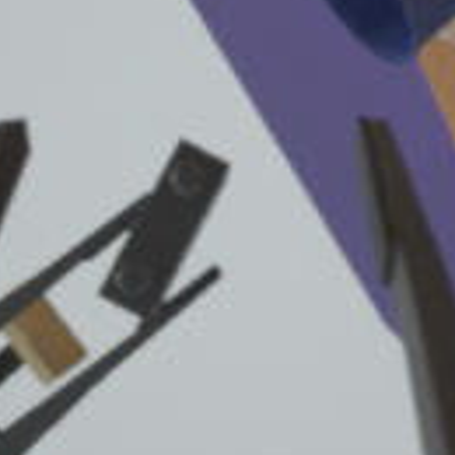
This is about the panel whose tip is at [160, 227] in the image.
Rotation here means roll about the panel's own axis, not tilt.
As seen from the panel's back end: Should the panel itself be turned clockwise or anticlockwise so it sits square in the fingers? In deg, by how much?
Anticlockwise, 24 deg
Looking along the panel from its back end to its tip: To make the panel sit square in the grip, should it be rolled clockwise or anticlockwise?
Anticlockwise
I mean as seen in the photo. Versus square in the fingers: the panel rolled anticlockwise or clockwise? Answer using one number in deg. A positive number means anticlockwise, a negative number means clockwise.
24
